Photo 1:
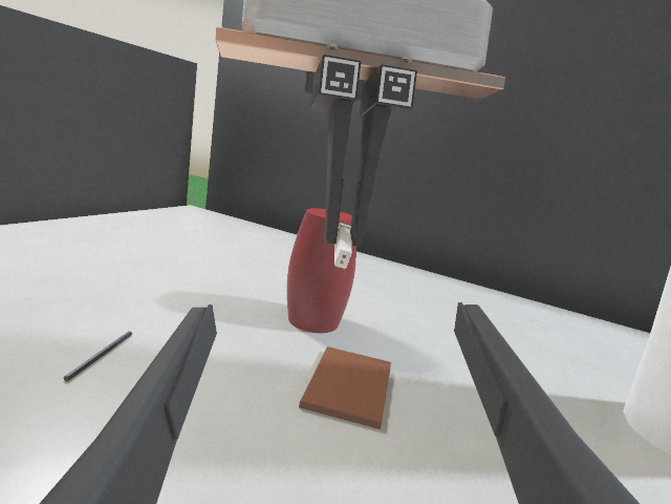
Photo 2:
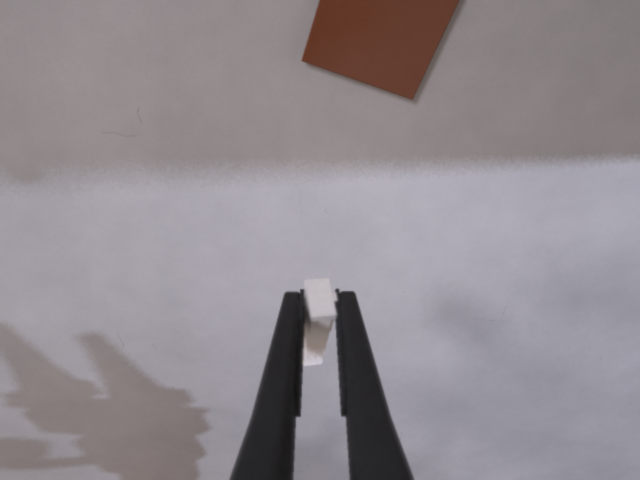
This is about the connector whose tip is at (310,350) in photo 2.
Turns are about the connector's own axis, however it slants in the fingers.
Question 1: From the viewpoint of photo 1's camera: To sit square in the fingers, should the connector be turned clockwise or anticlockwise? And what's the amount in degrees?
anticlockwise, 9°

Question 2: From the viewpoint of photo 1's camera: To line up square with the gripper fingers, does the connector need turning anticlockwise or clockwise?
anticlockwise

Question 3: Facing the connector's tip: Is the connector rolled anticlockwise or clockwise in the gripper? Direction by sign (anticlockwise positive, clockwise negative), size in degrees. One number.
-9

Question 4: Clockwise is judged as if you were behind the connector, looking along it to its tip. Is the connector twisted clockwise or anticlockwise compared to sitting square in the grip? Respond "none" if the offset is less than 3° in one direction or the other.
anticlockwise
